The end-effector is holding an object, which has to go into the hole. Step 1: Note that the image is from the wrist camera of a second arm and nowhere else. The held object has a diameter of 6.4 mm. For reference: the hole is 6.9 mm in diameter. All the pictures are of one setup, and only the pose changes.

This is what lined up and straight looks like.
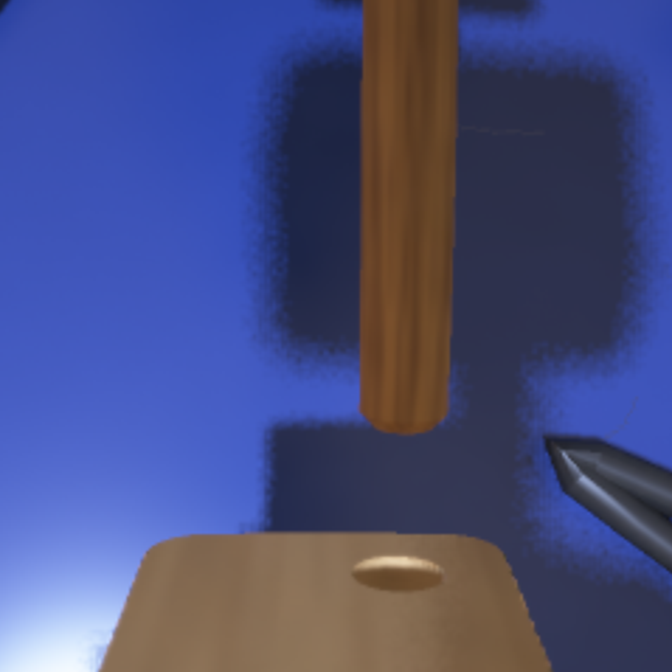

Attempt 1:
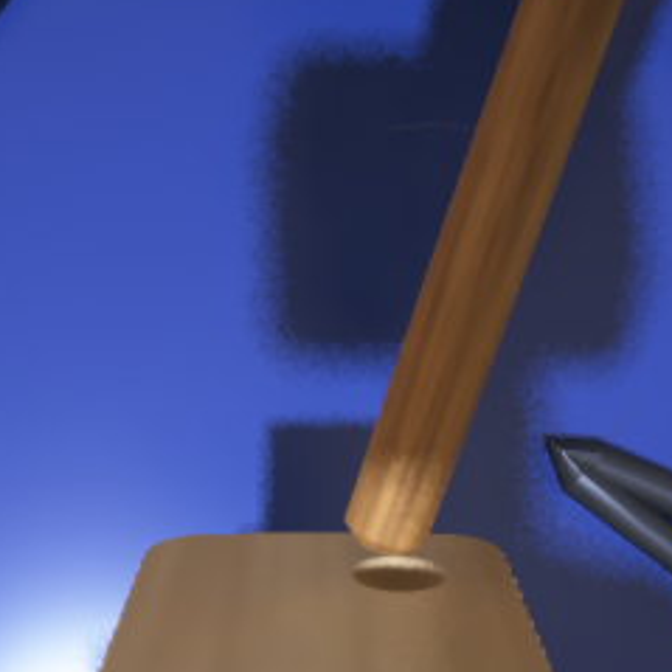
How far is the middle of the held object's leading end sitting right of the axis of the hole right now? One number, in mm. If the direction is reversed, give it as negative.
-1
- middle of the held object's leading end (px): [380, 543]

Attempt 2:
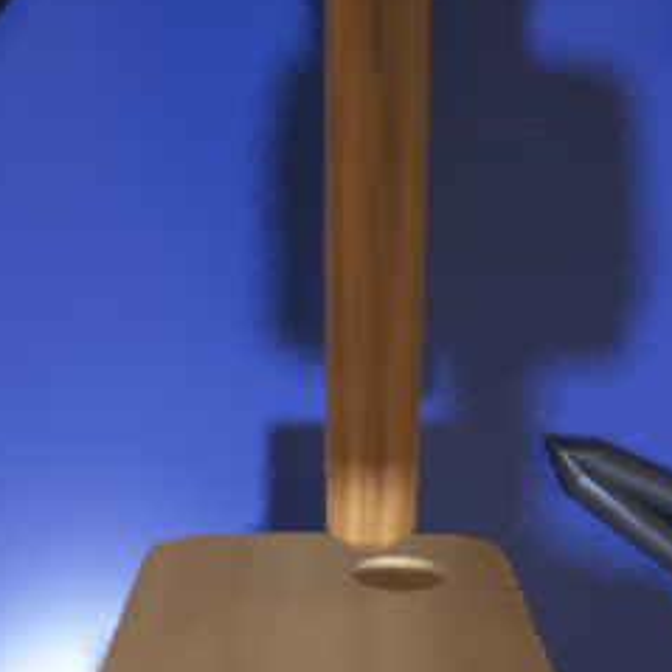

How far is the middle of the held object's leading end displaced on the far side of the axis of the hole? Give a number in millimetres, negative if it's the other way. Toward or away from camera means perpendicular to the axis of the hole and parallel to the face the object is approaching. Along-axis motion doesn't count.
-4

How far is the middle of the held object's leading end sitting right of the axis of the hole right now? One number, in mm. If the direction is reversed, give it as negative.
-2
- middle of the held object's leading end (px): [370, 538]

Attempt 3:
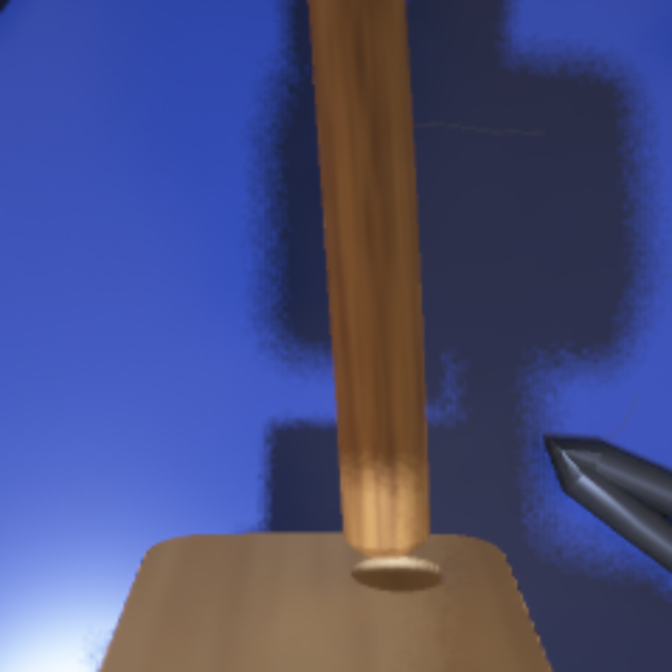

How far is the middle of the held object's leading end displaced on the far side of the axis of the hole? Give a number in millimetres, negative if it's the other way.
-2

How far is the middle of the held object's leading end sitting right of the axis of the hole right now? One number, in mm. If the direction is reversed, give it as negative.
-1
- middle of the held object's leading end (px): [387, 549]

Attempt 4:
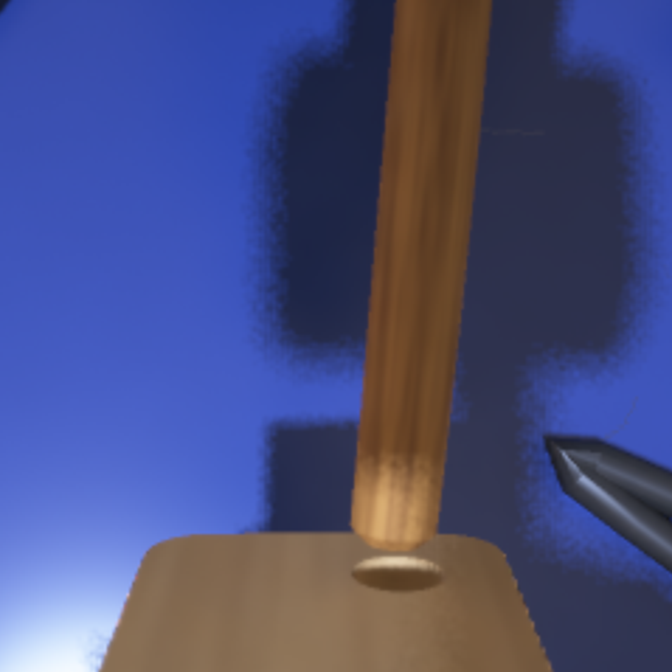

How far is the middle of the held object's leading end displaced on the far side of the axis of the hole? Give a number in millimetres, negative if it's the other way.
-1

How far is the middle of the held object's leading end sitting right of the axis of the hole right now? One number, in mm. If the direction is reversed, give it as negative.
-1
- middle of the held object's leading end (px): [392, 542]
